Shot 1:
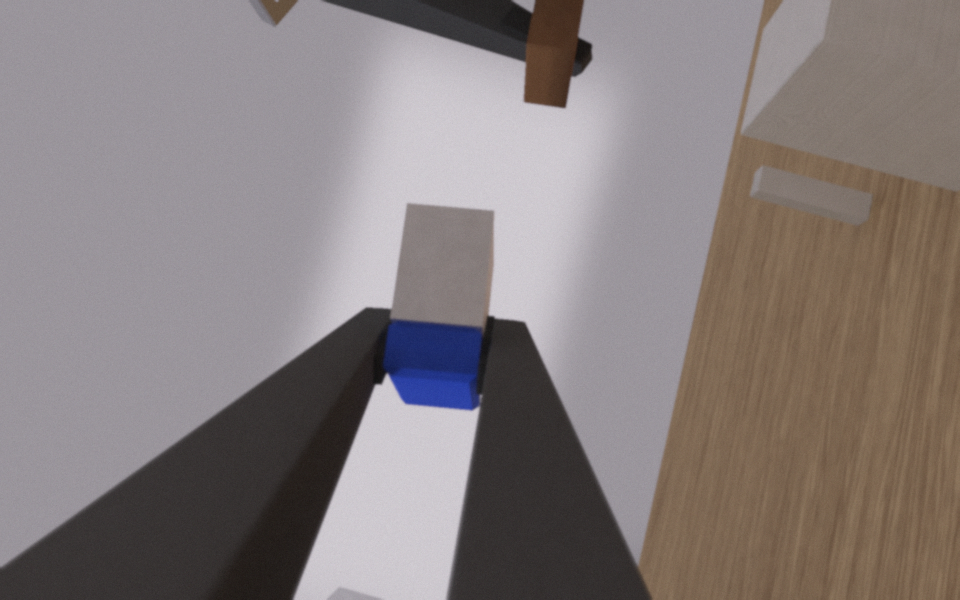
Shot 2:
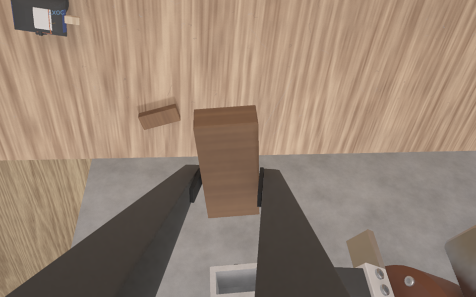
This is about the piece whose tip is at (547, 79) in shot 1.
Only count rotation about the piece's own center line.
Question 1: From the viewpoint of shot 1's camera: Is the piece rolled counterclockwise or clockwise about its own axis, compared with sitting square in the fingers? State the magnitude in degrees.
Clockwise, 9 degrees
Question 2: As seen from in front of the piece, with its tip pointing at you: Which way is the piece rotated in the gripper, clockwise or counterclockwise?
Clockwise
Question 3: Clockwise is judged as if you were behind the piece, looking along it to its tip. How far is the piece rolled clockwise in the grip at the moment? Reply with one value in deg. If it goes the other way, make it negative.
-9
